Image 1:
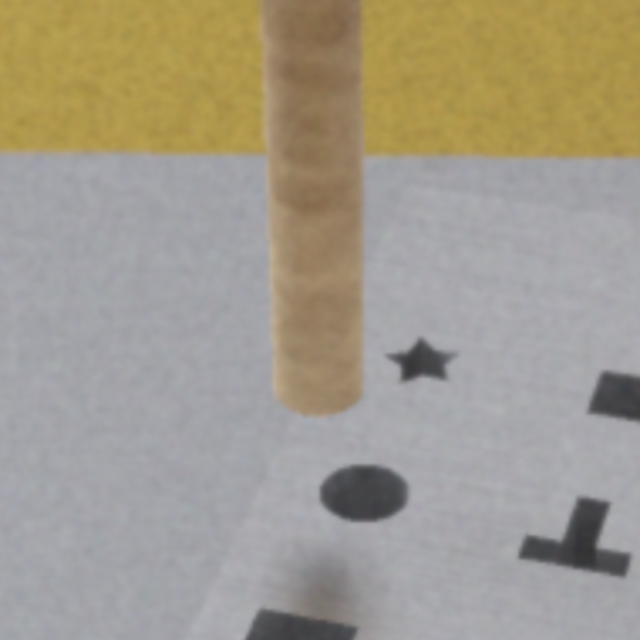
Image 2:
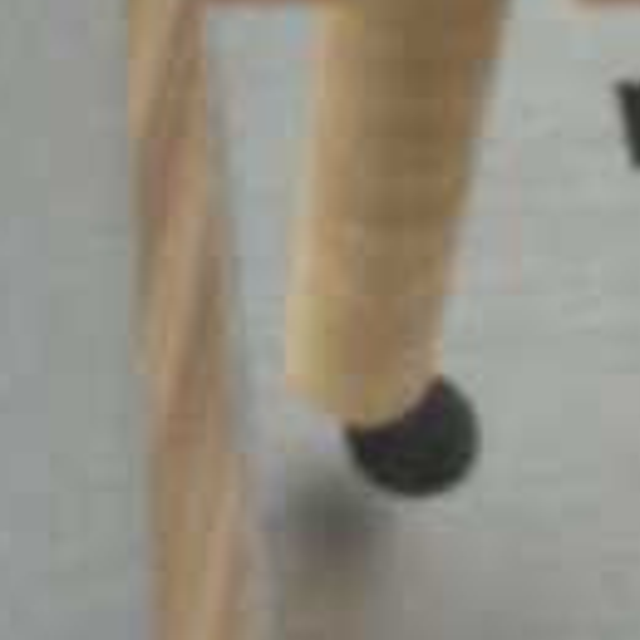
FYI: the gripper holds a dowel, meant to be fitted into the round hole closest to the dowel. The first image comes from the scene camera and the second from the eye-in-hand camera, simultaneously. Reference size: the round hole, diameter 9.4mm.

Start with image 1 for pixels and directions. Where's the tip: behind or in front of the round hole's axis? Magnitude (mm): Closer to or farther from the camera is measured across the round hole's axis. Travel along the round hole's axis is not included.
0.8 mm behind
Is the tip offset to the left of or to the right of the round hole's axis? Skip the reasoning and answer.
left
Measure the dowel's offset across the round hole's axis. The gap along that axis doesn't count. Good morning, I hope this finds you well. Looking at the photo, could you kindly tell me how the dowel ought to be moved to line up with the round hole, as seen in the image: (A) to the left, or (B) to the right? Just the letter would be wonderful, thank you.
B
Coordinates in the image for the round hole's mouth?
(364, 492)
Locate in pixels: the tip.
(319, 395)
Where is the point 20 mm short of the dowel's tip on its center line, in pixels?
(316, 230)
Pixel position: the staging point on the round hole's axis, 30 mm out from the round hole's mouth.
(363, 253)
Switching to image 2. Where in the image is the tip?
(359, 362)
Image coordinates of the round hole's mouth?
(412, 431)
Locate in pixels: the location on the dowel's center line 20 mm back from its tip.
(383, 202)
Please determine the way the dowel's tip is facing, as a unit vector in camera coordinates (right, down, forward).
[-0.01, 0.64, 0.76]
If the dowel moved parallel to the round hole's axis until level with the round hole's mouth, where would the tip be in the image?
(346, 443)
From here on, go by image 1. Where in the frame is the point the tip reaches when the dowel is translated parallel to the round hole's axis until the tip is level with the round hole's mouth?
(321, 488)
